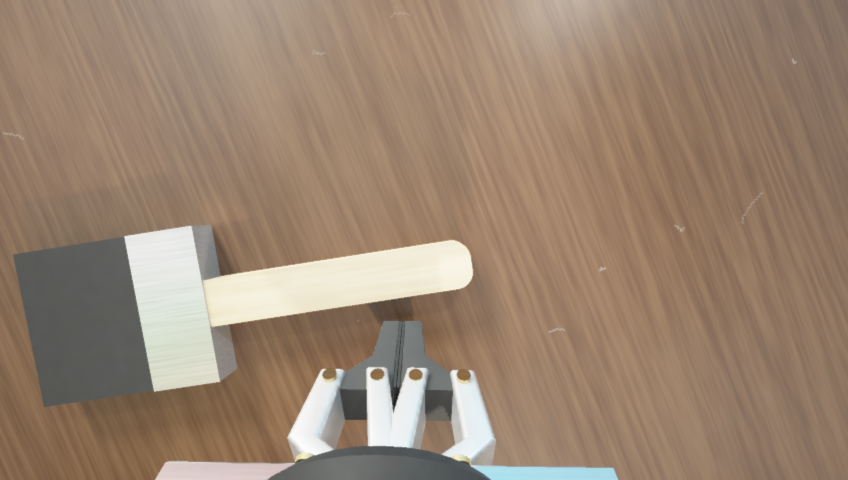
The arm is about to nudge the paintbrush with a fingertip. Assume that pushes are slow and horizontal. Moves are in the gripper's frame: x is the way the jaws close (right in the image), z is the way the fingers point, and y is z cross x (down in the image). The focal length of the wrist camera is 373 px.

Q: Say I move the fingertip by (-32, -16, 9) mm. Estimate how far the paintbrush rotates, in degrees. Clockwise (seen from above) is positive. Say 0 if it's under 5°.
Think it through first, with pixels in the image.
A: The push goes from (403, 335) to (321, 289).
In the image, it goes mostly left.
The center of mass is at (202, 302). Projected to the push's height, it's at (198, 304).
The push's line passes above the center of mass.
Pushing left, above the center of mass, turns it counterclockwise.
Answer: -10
